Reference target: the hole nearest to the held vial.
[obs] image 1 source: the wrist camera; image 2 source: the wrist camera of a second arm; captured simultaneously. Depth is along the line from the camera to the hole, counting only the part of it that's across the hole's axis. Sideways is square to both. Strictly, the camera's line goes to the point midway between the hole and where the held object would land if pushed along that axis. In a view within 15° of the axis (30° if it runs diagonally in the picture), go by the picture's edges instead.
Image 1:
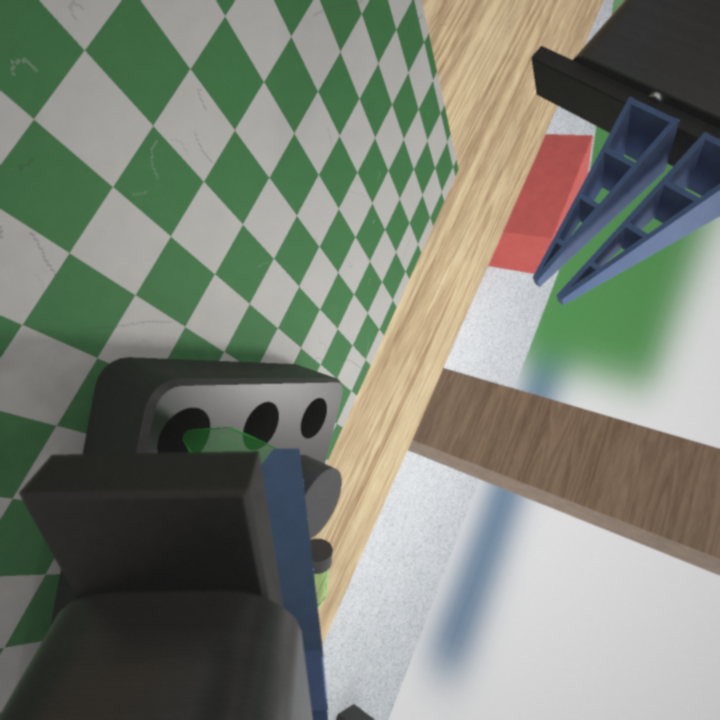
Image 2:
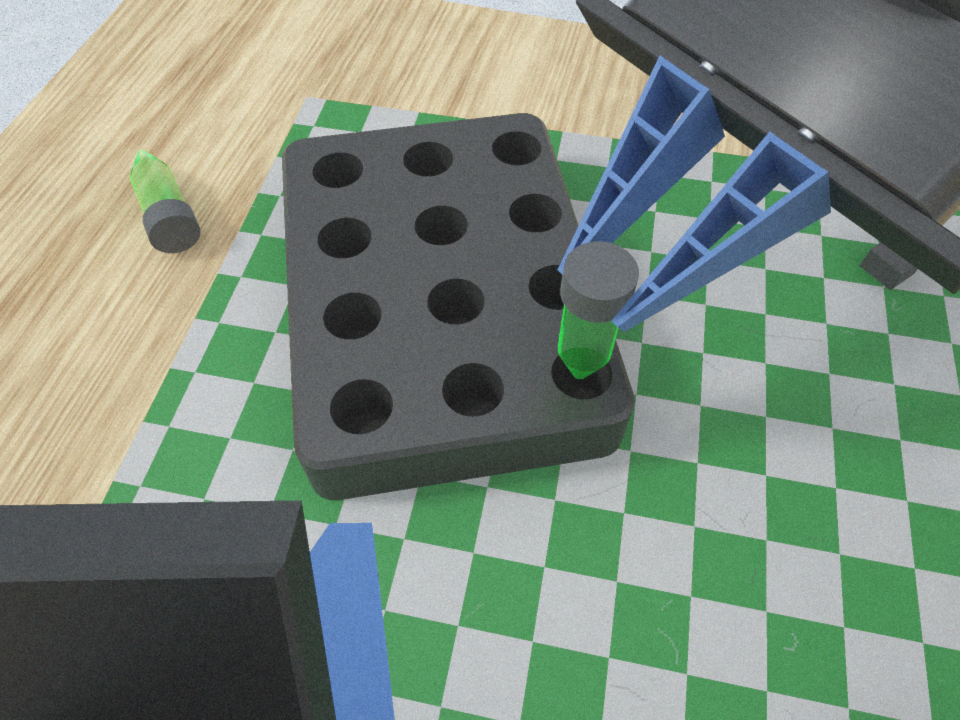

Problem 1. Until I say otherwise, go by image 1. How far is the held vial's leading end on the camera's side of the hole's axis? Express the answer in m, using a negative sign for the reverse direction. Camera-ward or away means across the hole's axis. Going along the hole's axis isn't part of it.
-0.0007

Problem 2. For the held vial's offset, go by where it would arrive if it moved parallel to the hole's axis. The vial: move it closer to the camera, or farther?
Closer

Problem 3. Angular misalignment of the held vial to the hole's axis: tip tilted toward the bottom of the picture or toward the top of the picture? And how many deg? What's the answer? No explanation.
down, 0.2°

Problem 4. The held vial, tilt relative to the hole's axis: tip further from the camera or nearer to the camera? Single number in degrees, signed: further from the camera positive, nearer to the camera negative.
-0.1
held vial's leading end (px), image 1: (188, 436)
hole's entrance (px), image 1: (185, 437)
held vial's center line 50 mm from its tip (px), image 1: (303, 494)
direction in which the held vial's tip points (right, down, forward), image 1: [-0.85, -0.27, 0.45]
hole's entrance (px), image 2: (581, 372)
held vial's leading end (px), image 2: (579, 373)
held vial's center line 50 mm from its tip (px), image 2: (598, 283)
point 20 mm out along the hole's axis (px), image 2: (588, 340)
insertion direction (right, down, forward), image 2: [0.00, 0.54, 0.84]
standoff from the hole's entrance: 0.0002 m
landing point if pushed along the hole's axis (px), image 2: (579, 374)
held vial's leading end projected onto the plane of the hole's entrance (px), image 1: (187, 435)

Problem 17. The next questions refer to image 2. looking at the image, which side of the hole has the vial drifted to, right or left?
left

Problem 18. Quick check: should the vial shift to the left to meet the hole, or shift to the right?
It should shift to the right.
